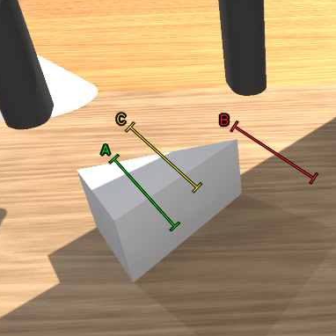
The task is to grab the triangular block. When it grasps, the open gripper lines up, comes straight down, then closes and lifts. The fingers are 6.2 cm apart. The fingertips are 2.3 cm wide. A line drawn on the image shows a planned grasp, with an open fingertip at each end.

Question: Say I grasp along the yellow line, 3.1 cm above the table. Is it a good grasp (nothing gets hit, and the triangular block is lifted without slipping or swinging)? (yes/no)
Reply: no
